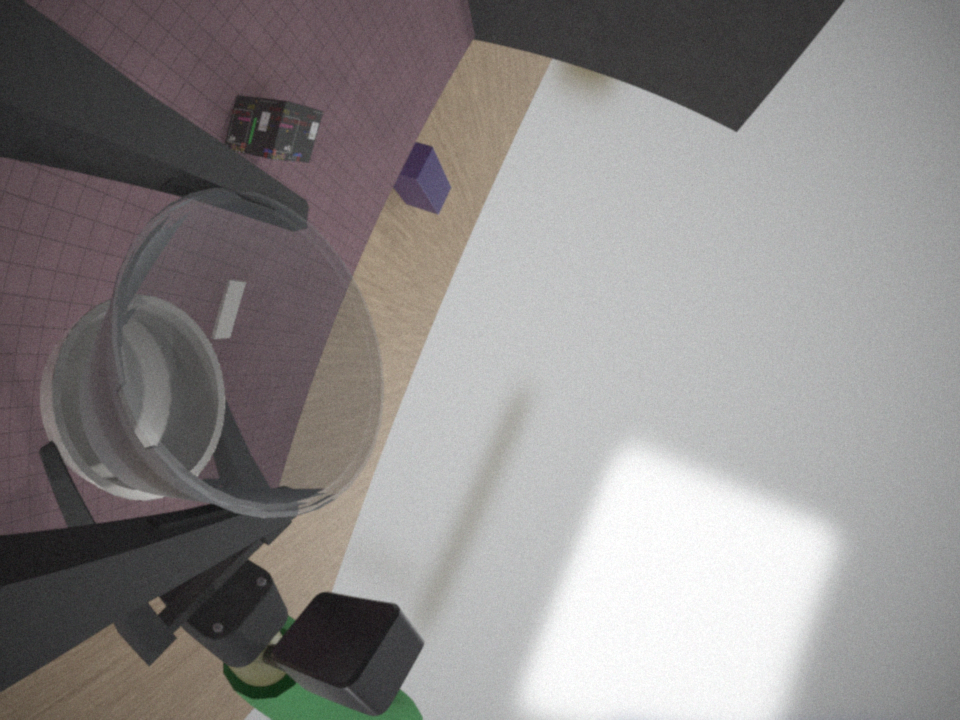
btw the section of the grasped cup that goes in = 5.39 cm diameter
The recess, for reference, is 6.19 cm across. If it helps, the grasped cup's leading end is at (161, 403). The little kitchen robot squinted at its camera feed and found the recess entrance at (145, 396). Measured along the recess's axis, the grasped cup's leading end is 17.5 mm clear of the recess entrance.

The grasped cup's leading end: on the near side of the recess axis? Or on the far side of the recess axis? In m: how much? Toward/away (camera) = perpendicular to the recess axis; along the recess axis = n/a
0.0013 m to the near side

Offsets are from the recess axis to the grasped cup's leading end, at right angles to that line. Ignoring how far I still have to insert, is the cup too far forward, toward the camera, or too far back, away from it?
It's too far forward.

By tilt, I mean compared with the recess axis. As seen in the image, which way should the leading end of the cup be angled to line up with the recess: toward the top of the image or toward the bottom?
top

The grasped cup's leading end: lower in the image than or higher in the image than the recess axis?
Lower

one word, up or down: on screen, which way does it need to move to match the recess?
up
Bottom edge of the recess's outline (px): (158, 488)
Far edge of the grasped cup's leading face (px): (231, 396)
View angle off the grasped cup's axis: 25 degrees
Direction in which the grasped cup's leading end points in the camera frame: [-0.88, 0.27, 0.40]
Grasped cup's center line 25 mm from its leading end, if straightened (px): (197, 401)
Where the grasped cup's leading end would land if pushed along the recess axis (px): (142, 405)
